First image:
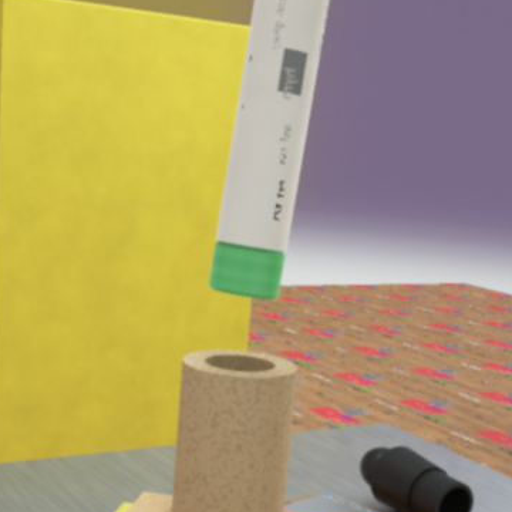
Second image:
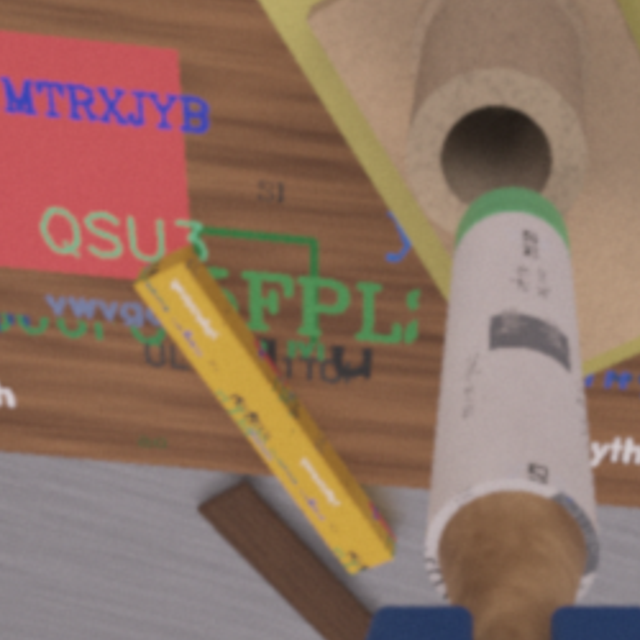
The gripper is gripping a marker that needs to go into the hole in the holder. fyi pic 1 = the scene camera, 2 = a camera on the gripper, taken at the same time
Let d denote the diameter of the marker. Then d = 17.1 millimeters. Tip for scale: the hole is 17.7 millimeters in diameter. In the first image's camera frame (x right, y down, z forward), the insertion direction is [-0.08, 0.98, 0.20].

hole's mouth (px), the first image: (240, 363)
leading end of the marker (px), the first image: (242, 294)
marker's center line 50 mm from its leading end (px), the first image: (277, 83)
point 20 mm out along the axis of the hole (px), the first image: (246, 283)
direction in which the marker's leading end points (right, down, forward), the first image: [-0.16, 0.98, 0.11]
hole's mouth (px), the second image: (496, 161)
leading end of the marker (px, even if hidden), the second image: (512, 242)
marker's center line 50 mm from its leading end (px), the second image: (512, 389)
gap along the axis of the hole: 18.2 mm
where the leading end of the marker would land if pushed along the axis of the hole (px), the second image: (513, 189)
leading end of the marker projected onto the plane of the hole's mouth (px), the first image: (236, 367)
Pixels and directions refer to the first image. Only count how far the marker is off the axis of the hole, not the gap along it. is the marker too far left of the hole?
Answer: yes
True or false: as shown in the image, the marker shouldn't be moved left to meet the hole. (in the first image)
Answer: True
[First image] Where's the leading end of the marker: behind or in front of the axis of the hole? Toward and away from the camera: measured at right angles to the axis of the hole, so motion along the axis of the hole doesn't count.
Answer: in front
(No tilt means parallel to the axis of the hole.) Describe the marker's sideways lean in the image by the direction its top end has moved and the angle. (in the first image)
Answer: Right, 5°
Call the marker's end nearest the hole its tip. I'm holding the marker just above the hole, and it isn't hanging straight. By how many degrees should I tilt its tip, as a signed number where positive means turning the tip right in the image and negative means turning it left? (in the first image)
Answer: 5°
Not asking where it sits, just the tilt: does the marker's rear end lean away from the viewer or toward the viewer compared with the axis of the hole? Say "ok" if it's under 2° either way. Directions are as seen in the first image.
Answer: away
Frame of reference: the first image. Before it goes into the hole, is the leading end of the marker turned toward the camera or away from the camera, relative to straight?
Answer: toward
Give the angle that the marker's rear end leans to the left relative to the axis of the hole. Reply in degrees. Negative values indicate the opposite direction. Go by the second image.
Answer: 0
